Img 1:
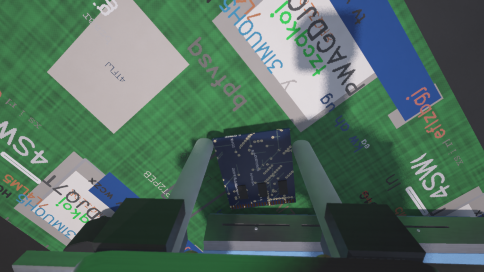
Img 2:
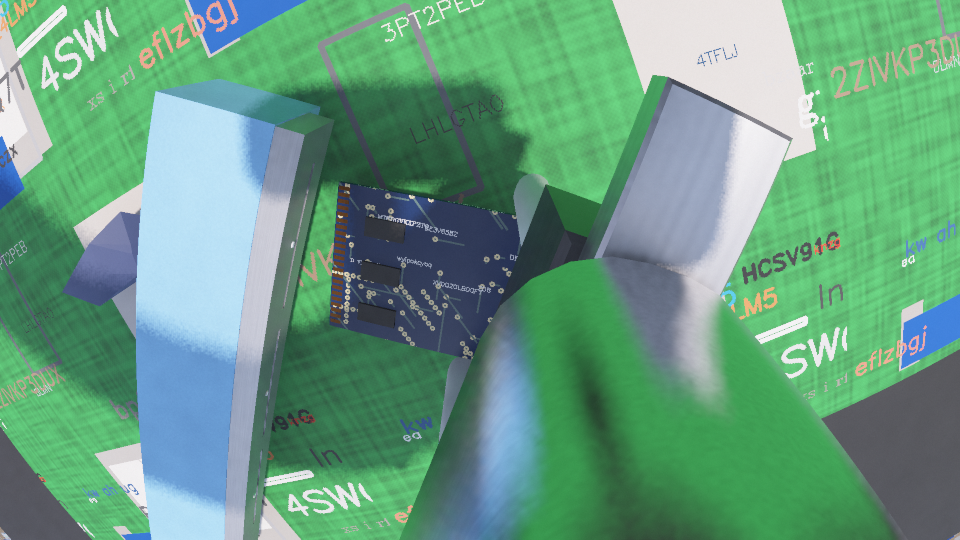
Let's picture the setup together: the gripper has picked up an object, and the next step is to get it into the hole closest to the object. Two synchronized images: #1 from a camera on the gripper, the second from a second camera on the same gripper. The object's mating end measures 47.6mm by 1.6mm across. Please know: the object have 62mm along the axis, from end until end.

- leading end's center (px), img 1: [263, 205]
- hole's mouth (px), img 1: [255, 224]
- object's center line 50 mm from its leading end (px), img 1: [253, 148]
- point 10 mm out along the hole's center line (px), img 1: [256, 213]
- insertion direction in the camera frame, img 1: [-0.01, 0.93, 0.37]
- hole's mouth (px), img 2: [296, 239]
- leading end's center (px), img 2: [333, 256]
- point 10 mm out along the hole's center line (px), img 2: [327, 250]
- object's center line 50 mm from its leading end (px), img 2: [491, 290]
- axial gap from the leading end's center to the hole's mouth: 10.7 mm
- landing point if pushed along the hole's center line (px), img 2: [302, 245]
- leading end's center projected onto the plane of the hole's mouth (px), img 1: [262, 217]
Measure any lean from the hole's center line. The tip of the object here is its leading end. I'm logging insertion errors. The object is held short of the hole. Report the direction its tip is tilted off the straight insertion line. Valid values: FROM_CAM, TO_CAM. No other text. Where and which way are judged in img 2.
FROM_CAM
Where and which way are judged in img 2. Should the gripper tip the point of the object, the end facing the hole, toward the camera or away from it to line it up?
Toward the camera
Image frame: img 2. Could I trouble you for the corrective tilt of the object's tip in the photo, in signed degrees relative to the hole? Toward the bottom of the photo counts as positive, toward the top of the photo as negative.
-5°
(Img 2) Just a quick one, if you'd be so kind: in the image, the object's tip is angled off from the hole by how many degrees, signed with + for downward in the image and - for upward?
+5°
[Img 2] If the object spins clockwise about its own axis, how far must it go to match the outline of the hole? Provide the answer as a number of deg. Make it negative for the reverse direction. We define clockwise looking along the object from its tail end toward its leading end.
-1
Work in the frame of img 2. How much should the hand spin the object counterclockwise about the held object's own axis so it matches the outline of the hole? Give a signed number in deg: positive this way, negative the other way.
+1
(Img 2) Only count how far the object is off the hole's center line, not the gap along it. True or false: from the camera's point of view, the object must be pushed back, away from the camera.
False
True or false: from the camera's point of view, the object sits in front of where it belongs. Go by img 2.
False
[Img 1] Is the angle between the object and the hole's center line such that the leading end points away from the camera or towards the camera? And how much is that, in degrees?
away, 10 deg
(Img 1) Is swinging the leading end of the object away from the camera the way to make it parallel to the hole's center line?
no
